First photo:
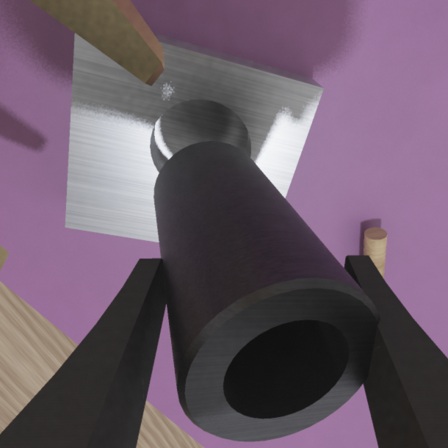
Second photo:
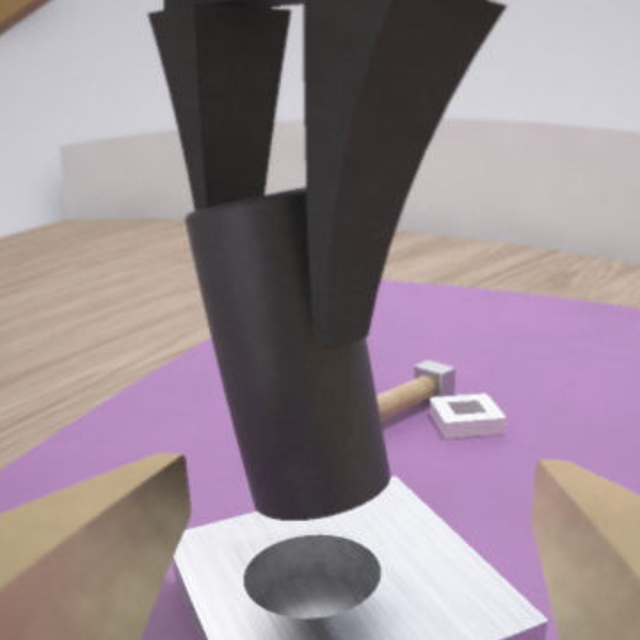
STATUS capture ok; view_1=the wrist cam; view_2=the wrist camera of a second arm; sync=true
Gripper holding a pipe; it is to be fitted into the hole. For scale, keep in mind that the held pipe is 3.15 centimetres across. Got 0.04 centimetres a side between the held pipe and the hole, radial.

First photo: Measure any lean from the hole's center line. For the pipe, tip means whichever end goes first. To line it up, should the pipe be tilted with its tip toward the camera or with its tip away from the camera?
Tilt it 4° with its tip toward the camera.
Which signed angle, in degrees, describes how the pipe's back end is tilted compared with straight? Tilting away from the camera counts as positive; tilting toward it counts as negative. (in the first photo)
-4°
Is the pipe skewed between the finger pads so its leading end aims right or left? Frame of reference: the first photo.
Left
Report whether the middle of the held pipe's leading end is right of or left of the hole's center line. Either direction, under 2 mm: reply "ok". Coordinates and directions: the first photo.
Right
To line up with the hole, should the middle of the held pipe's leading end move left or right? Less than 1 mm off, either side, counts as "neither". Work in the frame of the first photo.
Left
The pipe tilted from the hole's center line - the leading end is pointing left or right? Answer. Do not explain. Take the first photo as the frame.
Left
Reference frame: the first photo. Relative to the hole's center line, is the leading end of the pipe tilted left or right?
Left
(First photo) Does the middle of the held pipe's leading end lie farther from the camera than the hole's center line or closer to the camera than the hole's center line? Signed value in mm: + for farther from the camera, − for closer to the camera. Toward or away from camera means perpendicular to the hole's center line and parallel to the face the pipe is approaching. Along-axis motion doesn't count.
6.0
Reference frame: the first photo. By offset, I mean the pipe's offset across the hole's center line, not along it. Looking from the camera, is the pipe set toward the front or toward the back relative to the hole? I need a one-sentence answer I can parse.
It is set toward the back.
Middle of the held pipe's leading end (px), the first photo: x=210, y=194
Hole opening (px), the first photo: x=201, y=150
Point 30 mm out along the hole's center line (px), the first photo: x=200, y=192
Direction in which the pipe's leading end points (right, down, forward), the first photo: [-0.28, -0.44, 0.85]
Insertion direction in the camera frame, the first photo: [-0.12, -0.50, 0.86]
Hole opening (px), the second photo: x=312, y=573
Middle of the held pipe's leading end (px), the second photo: x=321, y=487
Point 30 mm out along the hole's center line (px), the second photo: x=302, y=458
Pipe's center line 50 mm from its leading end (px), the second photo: x=274, y=266
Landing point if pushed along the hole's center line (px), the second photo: x=326, y=558
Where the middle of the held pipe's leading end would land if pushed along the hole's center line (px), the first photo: x=209, y=167
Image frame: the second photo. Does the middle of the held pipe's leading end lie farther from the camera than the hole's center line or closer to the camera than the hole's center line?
Farther
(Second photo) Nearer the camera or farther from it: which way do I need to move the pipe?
Nearer the camera.
